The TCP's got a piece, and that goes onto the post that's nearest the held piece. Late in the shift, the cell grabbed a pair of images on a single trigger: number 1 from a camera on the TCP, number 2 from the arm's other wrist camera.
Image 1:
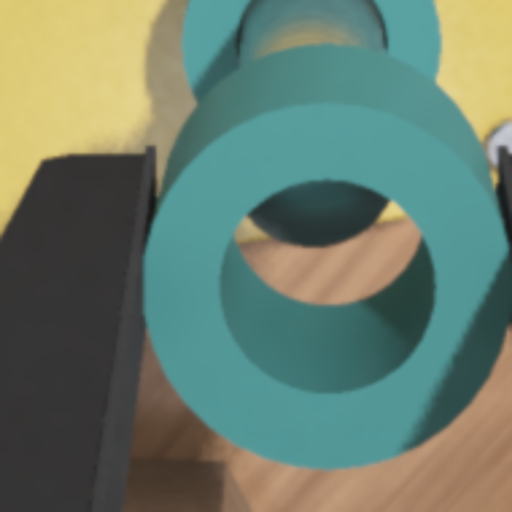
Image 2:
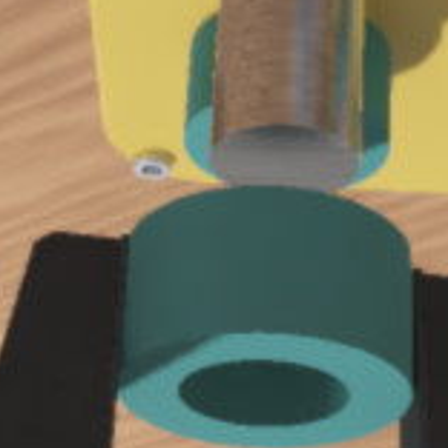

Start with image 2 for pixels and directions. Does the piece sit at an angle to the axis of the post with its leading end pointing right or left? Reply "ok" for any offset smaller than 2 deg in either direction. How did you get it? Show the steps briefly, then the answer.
Leading end at [268, 251]
10 mm back along its center line: [264, 372]
If it were straight, that would be at [262, 372]
The difference has a component of 1.6 px right
At about 13.59 px/mm, that's 1.6 / 13.59 = 0.1 mm
Its back end leans asin(0.1 / 10) = 1° that way, so its leading end points left
=> ok
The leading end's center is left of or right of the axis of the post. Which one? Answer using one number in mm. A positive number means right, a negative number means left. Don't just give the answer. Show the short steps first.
Leading end at [268, 251], post at [284, 162]
Gap along the axis ≈ 7.9 mm
Pushed straight on, it lands at [273, 161]
Its miss has a component of 10.9 px left
Scale that way ≈ 12.75 px/mm
Offset = 10.9 / 12.75 = 0.9 mm
=> -0.9
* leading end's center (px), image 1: [327, 208]
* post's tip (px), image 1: [313, 163]
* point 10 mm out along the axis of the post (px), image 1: [314, 221]
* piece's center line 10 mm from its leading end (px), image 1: [327, 274]
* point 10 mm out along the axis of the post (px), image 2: [278, 277]
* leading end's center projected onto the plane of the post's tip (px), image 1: [326, 163]
